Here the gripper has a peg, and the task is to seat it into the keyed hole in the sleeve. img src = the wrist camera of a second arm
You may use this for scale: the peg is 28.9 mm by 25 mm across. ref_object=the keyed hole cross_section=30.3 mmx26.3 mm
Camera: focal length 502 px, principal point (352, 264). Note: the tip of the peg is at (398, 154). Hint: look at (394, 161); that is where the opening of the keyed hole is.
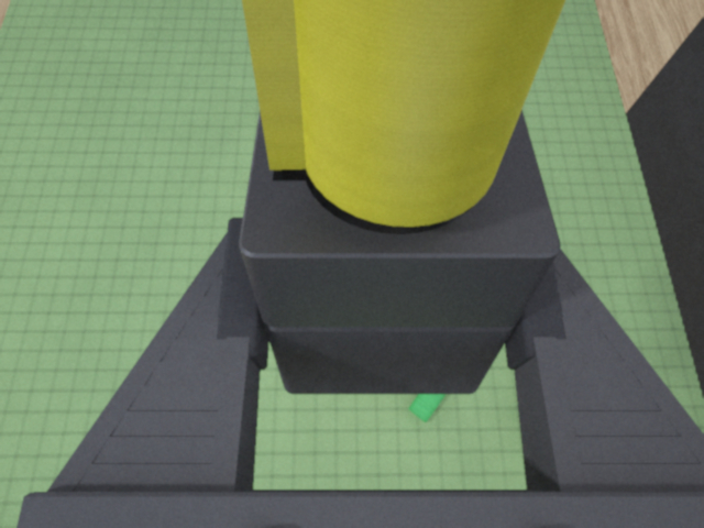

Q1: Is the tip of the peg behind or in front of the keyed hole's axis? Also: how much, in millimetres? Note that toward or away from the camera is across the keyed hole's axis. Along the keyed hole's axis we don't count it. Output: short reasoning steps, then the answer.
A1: Leading end at (398, 154), keyed hole at (394, 161)
Gap along the axis ≈ 4.9 mm
Pushed straight in, it lands at (395, 180)
Its miss has a component of 19.2 px toward the viewer
Scale that way ≈ 5.15 px/mm
Offset = 19.2 / 5.15 = 3.7 mm
Answer: 3.7 mm in front

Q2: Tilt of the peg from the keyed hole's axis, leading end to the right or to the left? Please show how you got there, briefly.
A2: Leading end at (398, 154)
20 mm back along its center line: (420, 7)
If it were straight, that would be at (414, 1)
The difference has a component of 6.7 px to the right
At about 10.37 px/mm, that's 6.7 / 10.37 = 0.6 mm
Its back end leans asin(0.6 / 20) = 2° that way, so its leading end points to the left
Answer: left

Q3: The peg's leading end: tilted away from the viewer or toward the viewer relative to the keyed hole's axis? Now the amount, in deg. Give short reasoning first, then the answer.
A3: If it were straight, the peg would be seen about 47° from end-on
It's seen about 44° from end-on
Its back end leans 47 - 44 = 3° toward the viewer, so its leading end points away from the viewer
Answer: 3° away

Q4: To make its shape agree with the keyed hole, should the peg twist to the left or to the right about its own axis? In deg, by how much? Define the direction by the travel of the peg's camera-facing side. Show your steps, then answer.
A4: Across its leading end, its midline runs from (296, 156) to (498, 151)
Matched to the keyed hole, that would run from (296, 152) to (499, 156)
So it's rolled about 3° to the right
Answer: 3° left
